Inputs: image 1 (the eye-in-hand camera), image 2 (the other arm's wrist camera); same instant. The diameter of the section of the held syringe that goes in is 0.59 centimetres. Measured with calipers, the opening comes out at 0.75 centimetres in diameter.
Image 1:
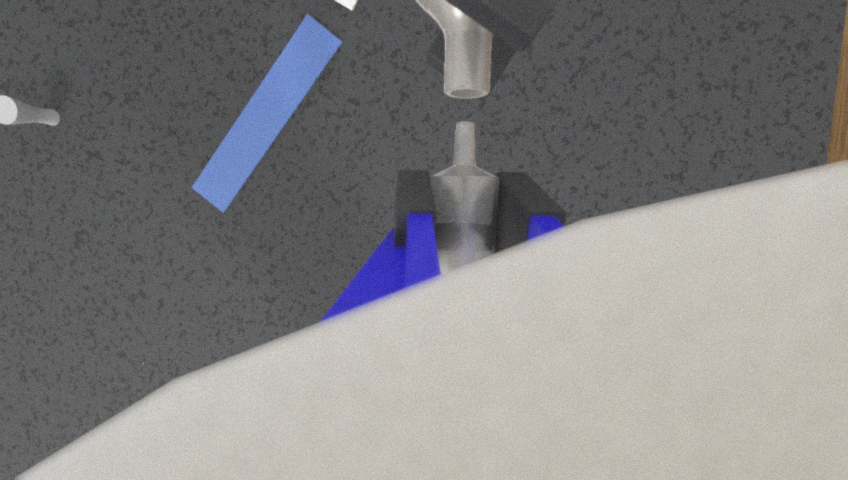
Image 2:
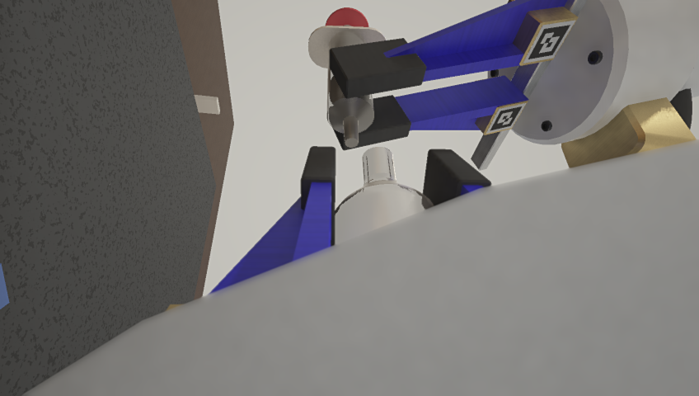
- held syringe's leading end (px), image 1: (465, 123)
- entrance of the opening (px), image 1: (466, 93)
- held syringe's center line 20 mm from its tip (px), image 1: (463, 202)
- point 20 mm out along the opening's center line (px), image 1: (464, 181)
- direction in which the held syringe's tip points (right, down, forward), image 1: [0.02, -0.99, -0.11]
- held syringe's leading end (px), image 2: (351, 142)
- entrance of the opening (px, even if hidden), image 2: (377, 156)
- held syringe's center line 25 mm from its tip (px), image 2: (349, 97)
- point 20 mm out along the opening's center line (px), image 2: (373, 117)
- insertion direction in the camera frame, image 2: [0.03, 0.81, -0.58]
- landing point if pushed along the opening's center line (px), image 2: (352, 153)
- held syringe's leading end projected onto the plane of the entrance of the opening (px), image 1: (466, 102)
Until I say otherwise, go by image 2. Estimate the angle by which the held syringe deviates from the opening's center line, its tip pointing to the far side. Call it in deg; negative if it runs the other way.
0
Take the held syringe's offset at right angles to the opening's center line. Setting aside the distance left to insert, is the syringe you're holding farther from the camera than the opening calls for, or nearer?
Nearer
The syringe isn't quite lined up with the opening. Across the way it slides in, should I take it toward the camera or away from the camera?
away
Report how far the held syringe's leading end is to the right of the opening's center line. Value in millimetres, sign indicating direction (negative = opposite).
-8.5
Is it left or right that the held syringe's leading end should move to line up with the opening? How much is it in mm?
8.5 mm right
